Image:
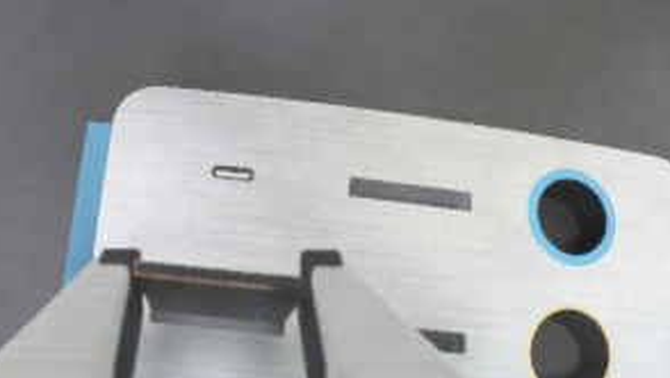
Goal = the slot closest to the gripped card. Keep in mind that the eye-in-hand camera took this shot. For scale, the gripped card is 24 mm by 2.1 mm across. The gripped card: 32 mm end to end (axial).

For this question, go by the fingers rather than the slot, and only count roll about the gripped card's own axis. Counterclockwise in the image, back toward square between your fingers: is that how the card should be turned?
Yes
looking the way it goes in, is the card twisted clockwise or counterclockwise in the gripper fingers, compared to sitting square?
clockwise
